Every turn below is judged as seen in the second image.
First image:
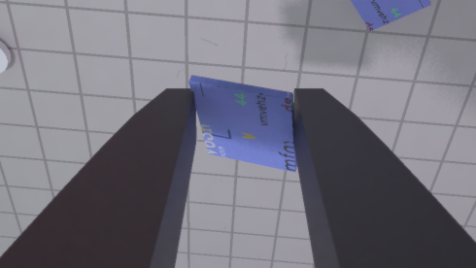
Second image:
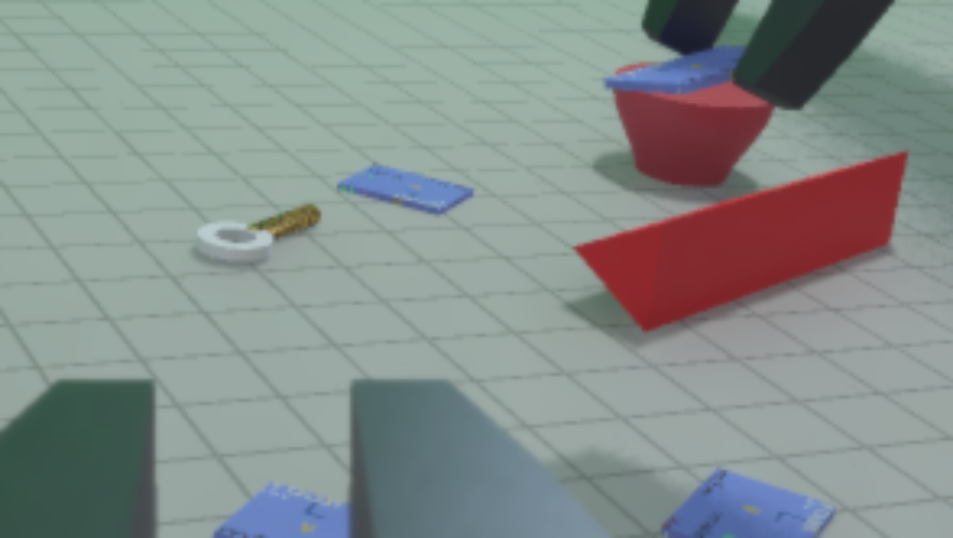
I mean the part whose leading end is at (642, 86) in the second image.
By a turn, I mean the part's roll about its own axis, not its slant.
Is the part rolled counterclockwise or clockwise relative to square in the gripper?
Counterclockwise
